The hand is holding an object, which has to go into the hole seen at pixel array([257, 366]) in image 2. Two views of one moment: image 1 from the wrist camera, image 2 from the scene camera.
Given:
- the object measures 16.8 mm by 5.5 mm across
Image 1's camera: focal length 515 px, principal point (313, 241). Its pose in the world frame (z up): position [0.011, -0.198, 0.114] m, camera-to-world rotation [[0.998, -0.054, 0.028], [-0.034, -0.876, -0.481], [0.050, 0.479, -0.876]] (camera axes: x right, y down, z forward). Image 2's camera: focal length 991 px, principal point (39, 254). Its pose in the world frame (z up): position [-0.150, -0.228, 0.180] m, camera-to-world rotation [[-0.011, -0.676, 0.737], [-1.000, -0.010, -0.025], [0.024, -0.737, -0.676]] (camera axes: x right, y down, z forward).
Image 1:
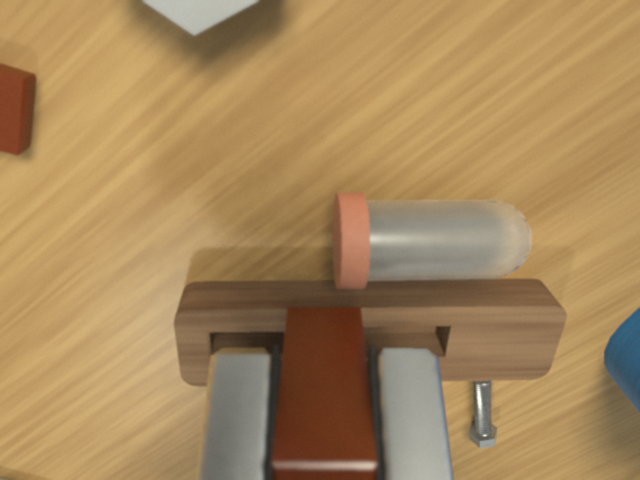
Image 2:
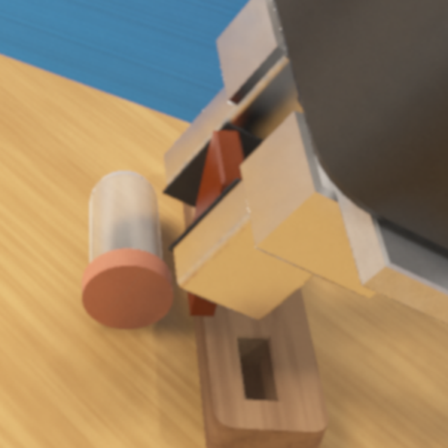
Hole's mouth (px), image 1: (247, 344)
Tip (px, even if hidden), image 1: (324, 315)
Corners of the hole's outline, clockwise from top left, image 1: (209, 333), (284, 332), (284, 355), (211, 356)
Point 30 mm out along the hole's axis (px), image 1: (238, 443)
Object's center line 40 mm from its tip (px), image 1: (324, 466)
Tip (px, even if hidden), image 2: (198, 290)
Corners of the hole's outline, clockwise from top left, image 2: (236, 335), (268, 337), (279, 399), (245, 398)
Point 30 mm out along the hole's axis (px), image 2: (282, 269)
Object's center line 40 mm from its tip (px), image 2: (229, 162)
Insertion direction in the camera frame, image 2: [-0.02, 0.74, 0.68]
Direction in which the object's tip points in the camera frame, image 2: [-0.05, 0.69, 0.72]
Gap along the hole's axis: 5.0 mm
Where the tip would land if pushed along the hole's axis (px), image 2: (195, 305)
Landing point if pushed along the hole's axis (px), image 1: (322, 302)
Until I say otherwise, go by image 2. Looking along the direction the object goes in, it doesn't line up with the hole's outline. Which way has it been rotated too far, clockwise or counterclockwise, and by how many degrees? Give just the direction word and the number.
counterclockwise 2
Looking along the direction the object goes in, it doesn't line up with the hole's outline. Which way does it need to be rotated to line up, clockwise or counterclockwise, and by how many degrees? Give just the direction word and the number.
clockwise 2
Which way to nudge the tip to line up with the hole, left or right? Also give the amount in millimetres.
Right, 16.7 mm
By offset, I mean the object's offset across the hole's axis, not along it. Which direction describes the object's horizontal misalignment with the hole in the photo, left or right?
Left
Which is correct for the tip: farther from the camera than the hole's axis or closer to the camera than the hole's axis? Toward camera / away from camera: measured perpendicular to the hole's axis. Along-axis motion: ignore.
Farther
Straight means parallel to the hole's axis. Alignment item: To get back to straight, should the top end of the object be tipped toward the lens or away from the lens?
The top end should be tipped 3° away from the lens.
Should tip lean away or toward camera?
toward
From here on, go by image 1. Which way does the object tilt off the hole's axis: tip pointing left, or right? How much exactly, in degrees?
Right, 4°
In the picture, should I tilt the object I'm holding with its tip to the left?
Yes
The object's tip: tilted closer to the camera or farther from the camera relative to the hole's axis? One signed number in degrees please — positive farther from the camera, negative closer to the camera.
-1
